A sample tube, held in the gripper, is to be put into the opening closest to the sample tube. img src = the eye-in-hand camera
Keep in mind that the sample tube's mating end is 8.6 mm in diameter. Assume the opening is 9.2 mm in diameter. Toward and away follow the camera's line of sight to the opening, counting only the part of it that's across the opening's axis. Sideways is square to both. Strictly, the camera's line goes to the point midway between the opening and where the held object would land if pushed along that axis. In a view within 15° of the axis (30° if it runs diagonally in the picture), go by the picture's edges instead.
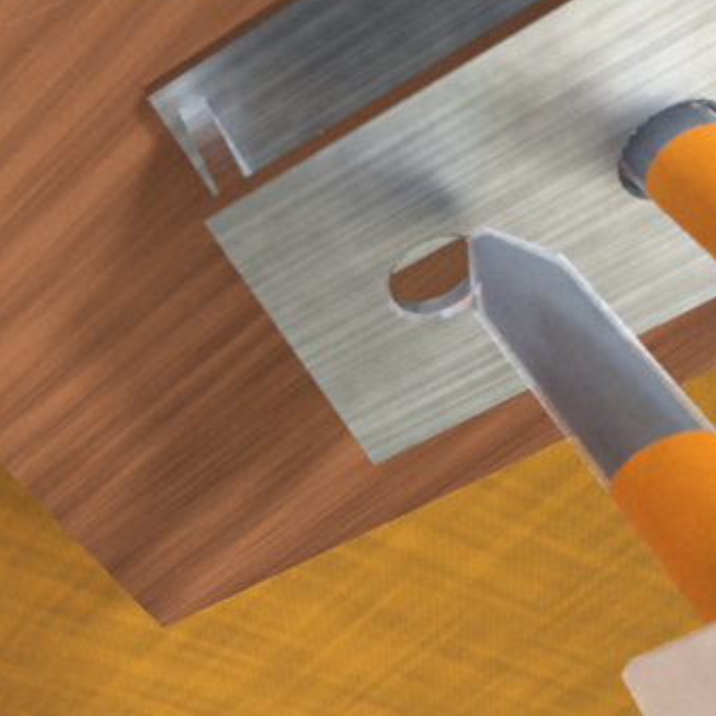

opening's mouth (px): x=439, y=279
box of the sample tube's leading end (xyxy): [467, 227, 490, 245]
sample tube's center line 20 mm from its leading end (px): x=597, y=383
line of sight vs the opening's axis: 43°
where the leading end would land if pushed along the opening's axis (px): x=466, y=220
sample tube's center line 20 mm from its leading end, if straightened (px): x=585, y=370
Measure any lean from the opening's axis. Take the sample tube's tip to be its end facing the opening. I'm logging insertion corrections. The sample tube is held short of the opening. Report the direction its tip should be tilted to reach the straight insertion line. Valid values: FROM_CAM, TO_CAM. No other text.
FROM_CAM
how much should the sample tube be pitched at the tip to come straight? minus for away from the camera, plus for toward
-6°
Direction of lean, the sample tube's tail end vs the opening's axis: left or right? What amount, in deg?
0°
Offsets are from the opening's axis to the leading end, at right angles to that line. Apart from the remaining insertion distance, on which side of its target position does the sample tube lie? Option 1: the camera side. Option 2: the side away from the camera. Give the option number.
1
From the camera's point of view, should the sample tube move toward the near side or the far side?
Toward the far side.
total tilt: 6°
